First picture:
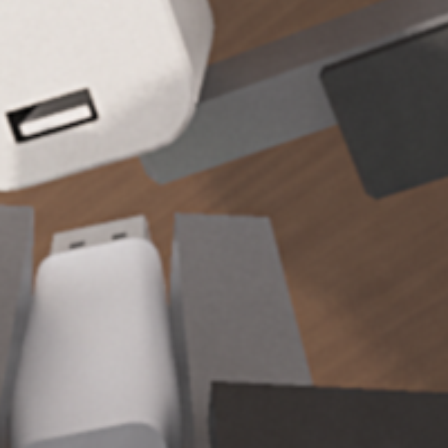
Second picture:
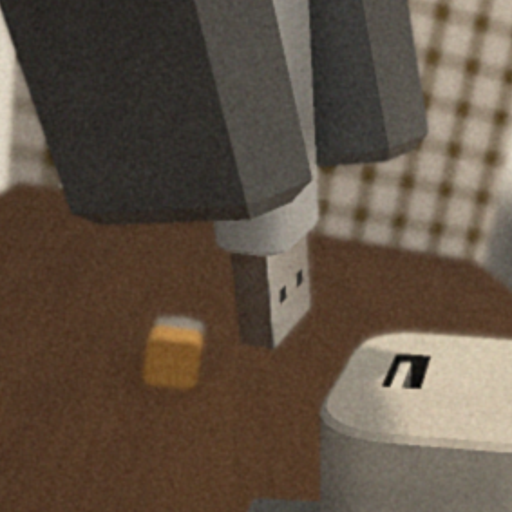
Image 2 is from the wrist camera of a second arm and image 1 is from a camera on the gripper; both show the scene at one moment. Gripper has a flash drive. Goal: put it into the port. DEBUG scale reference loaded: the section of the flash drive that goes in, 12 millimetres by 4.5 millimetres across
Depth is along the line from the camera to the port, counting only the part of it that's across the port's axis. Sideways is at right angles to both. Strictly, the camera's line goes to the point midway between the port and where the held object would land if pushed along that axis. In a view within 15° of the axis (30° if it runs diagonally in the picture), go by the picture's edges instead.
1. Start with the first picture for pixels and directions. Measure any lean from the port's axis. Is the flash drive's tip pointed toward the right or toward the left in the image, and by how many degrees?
Toward the left, 6°

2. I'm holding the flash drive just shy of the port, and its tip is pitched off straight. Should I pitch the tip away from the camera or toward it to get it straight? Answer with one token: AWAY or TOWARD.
TOWARD

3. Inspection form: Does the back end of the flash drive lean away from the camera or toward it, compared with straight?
The back end leans 7° toward the camera.

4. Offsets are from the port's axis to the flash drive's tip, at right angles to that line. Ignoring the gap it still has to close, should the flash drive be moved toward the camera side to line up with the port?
Yes

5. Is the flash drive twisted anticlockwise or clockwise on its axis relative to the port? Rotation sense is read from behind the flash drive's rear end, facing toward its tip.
Clockwise

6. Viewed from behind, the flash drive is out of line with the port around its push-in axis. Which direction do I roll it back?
Counterclockwise

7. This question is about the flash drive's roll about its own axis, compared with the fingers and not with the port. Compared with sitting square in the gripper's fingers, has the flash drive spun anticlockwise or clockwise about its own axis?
Anticlockwise

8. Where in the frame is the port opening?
[51, 116]

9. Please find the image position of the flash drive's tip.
[102, 240]

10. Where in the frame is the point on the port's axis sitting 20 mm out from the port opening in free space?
[13, 167]

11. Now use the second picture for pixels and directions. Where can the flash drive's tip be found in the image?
[277, 326]

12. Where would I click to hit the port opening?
[407, 370]

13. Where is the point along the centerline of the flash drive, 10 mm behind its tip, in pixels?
[271, 250]

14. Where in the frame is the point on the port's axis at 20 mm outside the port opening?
[412, 214]

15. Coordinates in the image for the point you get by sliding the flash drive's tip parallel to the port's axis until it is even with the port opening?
[278, 367]

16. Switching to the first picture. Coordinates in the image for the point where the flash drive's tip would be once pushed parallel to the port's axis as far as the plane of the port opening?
[109, 223]
